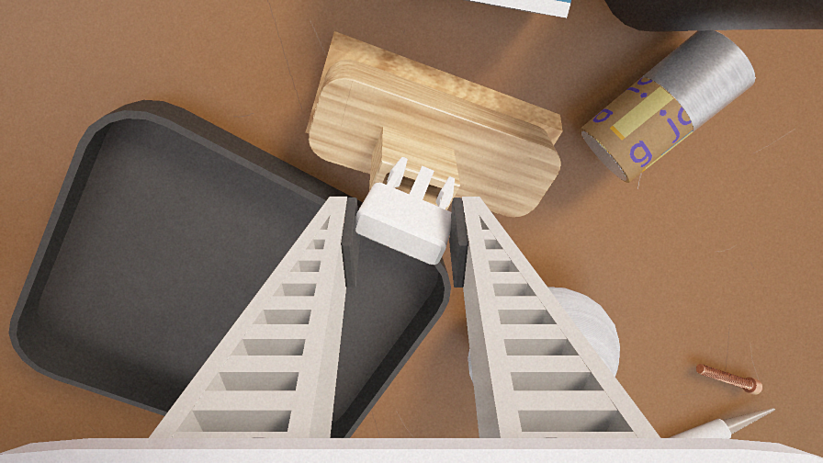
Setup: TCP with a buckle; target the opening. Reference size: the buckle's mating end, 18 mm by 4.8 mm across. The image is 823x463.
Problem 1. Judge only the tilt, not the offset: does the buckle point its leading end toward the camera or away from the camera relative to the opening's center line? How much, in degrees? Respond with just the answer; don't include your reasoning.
Away, 6 degrees
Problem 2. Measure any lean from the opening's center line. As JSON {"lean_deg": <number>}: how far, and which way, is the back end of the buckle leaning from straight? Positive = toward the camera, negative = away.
{"lean_deg": 6}
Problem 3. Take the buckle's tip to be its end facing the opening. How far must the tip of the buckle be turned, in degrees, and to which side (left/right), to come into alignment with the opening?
14 degrees, left
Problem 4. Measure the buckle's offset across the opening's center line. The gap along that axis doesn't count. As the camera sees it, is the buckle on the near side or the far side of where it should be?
the near side
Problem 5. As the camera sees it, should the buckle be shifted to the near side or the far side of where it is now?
the far side
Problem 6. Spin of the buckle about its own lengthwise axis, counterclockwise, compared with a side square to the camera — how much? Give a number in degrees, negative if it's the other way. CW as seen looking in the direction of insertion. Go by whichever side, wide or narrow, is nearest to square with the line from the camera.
1
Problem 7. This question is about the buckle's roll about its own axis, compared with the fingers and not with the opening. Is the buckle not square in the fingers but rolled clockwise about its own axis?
Yes
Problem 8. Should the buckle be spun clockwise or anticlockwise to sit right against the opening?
clockwise
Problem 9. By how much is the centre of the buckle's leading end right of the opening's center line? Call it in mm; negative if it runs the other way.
3.5
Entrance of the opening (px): (414, 189)
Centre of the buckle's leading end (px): (425, 174)
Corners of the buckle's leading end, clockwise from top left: (401, 156), (455, 178), (448, 192), (396, 170)
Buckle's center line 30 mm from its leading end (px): (401, 231)
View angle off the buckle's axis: 29 degrees
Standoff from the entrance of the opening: 3.9 mm
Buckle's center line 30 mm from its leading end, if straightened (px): (431, 242)
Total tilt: 15 degrees
